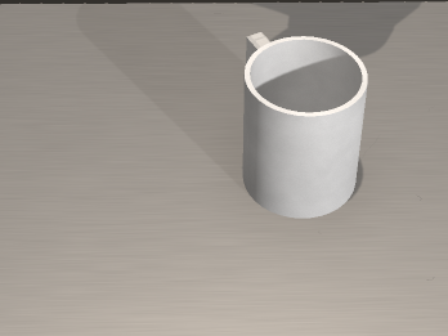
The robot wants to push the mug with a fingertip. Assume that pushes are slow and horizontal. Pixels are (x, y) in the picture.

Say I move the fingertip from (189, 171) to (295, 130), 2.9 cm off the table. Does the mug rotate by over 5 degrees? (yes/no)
yes
